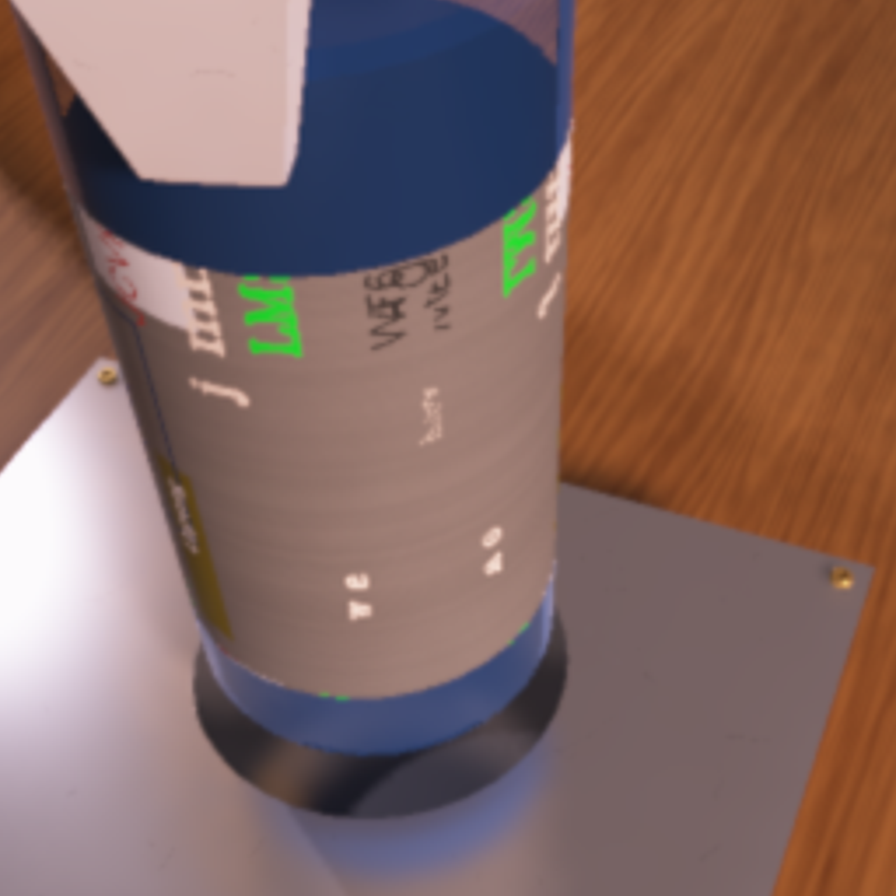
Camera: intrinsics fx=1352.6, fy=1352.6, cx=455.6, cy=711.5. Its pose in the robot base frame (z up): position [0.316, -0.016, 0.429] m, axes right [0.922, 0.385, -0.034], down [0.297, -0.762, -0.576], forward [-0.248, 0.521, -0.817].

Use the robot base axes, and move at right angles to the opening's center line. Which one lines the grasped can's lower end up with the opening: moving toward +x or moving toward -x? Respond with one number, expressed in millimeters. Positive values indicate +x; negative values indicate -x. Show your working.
Move to the right ≈ -0.9 mm, along [0.86, 0.50, 0.00]
Move away from the viewer ≈ -0.2 mm, along [-0.50, 0.86, 0.00]
x: -0.9 × 0.86 + -0.2 × -0.5 = -0.7 mm
Answer: -0.7
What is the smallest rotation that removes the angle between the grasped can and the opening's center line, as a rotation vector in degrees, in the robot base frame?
[0, 0, 0]
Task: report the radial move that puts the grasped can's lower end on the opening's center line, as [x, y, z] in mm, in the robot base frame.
[-0.7, -0.6, 0.0]
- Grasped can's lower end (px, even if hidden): [378, 616]
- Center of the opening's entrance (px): [378, 656]
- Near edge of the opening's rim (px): [399, 816]
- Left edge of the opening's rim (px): [190, 680]
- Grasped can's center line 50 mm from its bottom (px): [352, 410]
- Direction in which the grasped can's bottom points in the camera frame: [0.03, 0.58, 0.82]
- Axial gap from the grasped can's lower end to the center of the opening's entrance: 11.5 mm
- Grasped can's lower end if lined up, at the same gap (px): [373, 618]
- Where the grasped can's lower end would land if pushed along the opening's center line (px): [383, 654]
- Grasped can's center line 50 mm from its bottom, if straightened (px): [352, 410]
